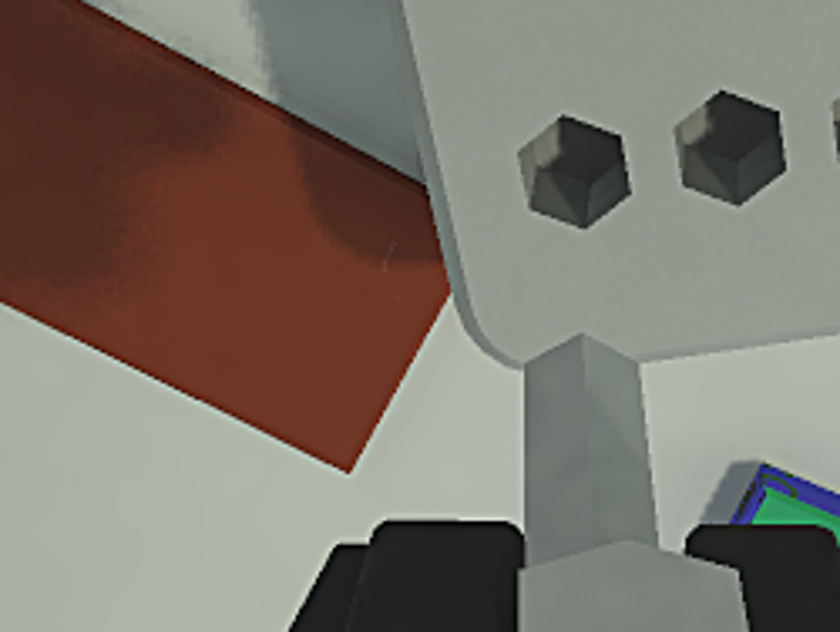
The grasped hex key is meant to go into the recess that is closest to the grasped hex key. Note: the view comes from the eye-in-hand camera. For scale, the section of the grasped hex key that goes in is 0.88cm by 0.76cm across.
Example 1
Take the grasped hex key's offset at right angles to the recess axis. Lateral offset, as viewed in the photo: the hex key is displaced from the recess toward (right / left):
Right
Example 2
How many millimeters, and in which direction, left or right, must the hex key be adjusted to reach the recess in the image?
2.4 mm, left
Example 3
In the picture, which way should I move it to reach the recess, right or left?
left
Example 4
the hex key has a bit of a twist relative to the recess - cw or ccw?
cw
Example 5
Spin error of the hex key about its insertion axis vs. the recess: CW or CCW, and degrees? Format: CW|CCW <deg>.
CW 11
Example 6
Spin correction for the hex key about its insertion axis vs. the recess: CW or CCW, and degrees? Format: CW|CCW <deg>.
CCW 11
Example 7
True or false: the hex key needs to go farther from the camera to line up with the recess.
False
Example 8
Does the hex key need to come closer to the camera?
Yes.
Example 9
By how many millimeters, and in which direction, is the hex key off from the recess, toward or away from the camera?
2.7 mm away from the camera
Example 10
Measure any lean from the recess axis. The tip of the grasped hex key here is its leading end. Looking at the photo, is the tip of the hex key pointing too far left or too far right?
It's pointing too far left.
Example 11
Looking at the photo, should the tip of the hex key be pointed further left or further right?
It should be pointed further right.
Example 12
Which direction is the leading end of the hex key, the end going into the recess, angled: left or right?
left
